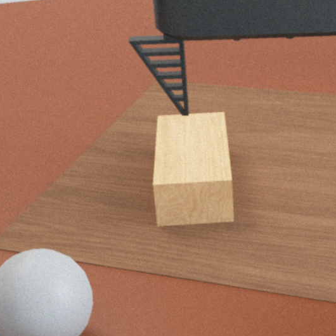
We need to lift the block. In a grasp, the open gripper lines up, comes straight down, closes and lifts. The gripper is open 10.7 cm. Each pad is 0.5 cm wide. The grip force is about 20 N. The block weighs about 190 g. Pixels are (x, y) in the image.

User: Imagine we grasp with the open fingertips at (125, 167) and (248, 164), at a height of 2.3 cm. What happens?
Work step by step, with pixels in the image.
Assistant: Way in: clear.
The fingers overlap it by 1.6 cm from their tips.
Width at the pads: 6.2 cm
Once gripped, the pads press on it head-on.
Weight: about 190 g
Center of mass: (193, 164), 0.9 cm horizontally from the middle of where it's gripped
The pads can hold that.
Answer: It's held firmly, and lifts cleanly.
